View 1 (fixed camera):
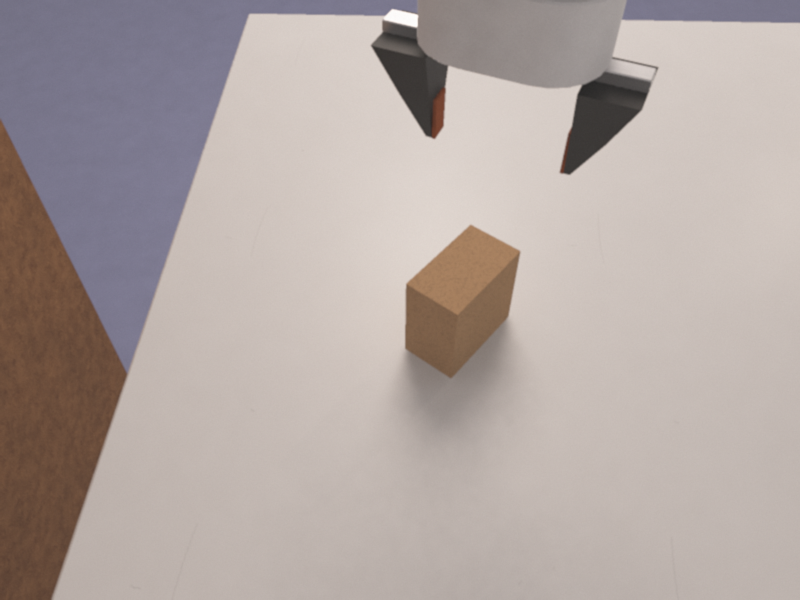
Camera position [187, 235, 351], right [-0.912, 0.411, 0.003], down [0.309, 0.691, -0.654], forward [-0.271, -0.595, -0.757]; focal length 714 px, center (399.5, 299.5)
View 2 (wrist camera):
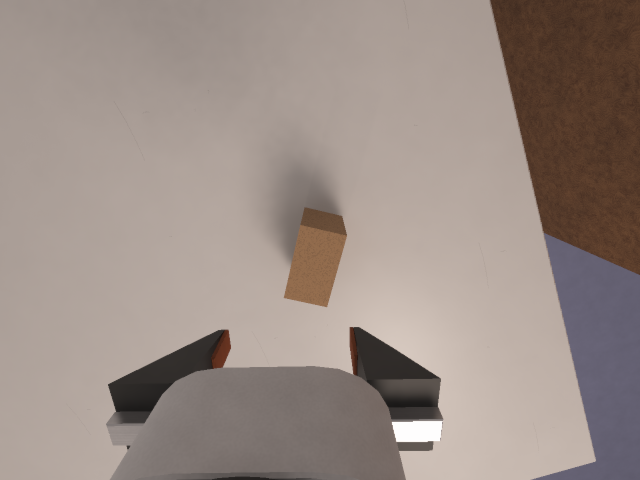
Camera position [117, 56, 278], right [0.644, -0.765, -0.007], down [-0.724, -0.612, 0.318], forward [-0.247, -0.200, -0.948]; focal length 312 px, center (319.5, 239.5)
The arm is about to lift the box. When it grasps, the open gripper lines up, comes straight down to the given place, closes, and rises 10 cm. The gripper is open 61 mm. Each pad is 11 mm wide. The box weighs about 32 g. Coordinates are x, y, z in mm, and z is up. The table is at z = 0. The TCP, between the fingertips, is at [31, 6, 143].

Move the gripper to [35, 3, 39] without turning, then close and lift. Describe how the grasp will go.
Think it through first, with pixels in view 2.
Open fingertips: [270, 259] and [344, 257]
Their height above the table: 39 mm
Way in: clear.
The fingers overlap it by 20 mm from their tips.
Width at the pads: 38 mm
Once gripped, the pads press on it about 10° from head-on.
Weight: about 32 g
Center of mass: [315, 253], 1 mm horizontally from the middle of where it's gripped
The pads can hold that.
Answer: It's held firmly, and lifts cleanly.
